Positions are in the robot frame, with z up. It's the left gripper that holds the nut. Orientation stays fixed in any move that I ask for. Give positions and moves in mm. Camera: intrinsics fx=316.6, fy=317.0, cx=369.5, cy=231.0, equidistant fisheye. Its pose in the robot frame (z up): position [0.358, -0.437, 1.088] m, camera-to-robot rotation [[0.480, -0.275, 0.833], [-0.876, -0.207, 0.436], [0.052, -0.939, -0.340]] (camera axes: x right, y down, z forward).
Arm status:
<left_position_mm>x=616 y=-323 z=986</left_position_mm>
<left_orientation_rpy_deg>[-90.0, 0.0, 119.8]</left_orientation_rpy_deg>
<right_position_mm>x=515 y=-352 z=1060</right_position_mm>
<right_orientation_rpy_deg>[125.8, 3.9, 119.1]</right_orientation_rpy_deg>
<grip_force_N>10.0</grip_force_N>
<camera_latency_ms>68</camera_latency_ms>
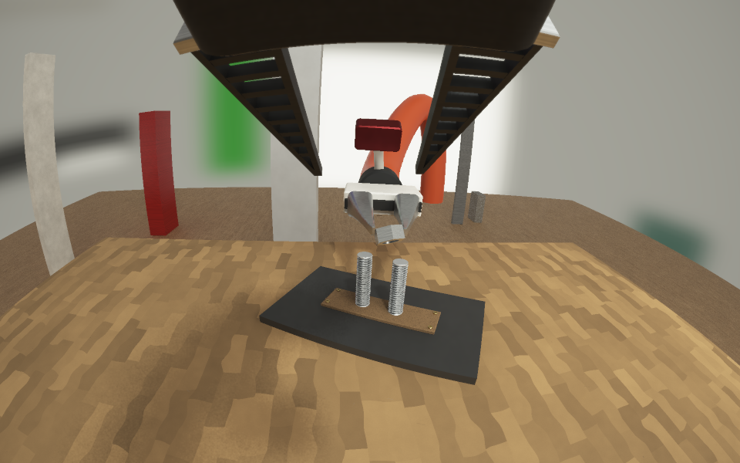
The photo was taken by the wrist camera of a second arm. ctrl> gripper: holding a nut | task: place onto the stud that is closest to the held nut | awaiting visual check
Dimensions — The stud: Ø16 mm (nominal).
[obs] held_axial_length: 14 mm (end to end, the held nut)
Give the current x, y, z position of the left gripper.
x=616 y=-323 z=986

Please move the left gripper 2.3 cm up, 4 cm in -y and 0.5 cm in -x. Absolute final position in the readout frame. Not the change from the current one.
x=611 y=-363 z=1009

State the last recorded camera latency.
68 ms
